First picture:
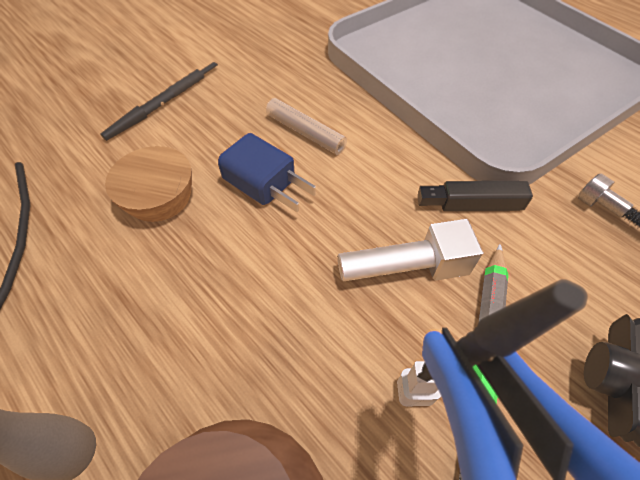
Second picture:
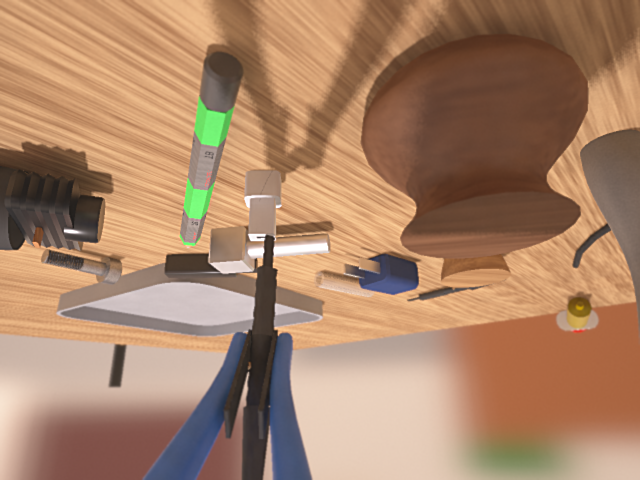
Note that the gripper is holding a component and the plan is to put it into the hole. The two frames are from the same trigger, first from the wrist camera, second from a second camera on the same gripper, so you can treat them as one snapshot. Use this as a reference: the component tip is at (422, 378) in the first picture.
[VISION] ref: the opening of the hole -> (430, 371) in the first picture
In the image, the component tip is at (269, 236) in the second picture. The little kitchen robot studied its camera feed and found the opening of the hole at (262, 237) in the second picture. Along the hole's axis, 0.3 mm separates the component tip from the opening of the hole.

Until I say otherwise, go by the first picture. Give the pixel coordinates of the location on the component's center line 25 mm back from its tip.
(445, 364)
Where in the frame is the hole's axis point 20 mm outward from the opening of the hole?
(445, 351)
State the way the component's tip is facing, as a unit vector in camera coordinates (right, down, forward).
[-0.04, 0.44, 0.90]
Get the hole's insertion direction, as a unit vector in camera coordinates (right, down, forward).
[0.00, 0.55, 0.83]
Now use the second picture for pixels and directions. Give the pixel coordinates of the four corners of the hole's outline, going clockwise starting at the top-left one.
(256, 236), (267, 236), (268, 238), (256, 238)
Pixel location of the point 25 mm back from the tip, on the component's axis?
(265, 300)
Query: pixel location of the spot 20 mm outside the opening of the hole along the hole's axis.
(260, 290)
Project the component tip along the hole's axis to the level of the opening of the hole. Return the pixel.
(269, 235)
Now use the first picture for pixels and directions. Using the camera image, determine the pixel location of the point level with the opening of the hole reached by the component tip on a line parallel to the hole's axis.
(422, 378)
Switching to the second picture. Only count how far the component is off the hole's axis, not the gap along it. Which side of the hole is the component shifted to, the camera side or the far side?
The camera side, 2.4 mm.
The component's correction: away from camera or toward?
Away from the camera.
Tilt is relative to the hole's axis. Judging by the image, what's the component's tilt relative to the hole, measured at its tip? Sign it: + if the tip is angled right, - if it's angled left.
3°
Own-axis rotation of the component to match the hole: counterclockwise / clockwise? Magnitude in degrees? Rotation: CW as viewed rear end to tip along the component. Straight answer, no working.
28° counterclockwise
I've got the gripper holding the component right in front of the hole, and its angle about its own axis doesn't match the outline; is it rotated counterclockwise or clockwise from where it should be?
It's rotated 28° clockwise from where it should be.
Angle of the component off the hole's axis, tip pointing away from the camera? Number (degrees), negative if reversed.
7
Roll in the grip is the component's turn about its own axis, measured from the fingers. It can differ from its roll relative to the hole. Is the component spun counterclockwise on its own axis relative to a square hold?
No
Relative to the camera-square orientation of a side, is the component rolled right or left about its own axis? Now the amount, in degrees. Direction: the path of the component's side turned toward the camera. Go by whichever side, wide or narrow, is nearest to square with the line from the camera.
Unclear from this view: probably between 6° right and 52° right. A closer look or another angle would help.
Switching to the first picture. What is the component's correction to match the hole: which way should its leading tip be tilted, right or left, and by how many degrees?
Right, 2 degrees
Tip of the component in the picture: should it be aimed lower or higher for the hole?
lower
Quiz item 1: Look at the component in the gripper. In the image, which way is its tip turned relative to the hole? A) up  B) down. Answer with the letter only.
A
